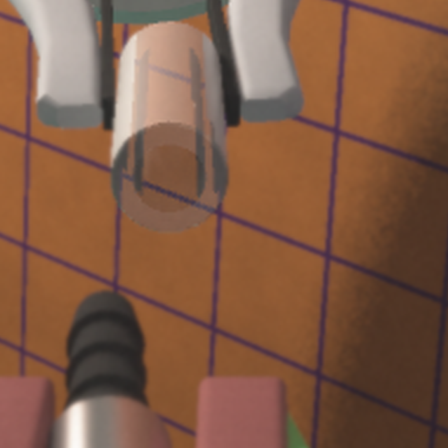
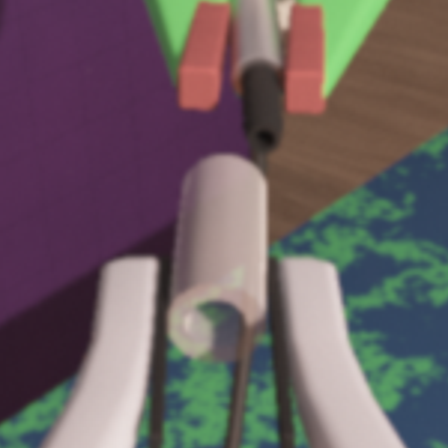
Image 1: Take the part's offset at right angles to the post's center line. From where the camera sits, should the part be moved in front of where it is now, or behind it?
behind
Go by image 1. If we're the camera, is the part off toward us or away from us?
toward us
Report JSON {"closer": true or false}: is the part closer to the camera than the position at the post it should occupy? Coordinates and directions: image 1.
{"closer": true}
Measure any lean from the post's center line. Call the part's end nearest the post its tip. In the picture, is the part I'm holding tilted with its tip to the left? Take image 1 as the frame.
Yes
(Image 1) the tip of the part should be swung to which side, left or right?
right
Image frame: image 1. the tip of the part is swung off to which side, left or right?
left
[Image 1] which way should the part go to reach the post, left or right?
left
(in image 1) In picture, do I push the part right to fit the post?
No
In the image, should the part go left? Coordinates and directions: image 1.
Yes
